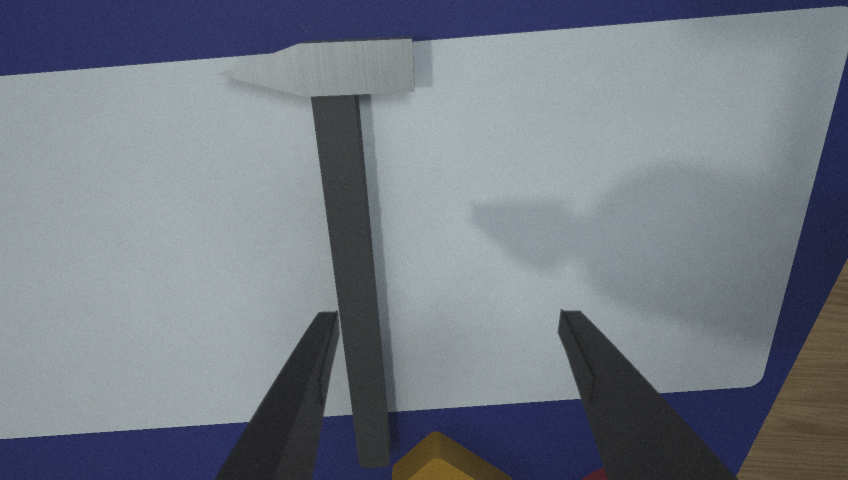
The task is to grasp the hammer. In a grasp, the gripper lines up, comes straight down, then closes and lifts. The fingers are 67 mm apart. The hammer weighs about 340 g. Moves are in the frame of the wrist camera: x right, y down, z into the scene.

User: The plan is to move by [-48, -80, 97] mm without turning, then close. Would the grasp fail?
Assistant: No.

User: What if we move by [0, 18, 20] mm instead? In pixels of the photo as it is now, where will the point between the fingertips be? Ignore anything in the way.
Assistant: [446, 363]

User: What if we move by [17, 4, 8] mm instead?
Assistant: [501, 328]

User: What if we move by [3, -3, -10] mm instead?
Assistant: [460, 315]

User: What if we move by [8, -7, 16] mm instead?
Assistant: [469, 293]

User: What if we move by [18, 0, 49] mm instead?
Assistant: [488, 301]

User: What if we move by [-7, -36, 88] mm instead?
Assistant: [424, 216]

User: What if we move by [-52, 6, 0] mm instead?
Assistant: [278, 342]
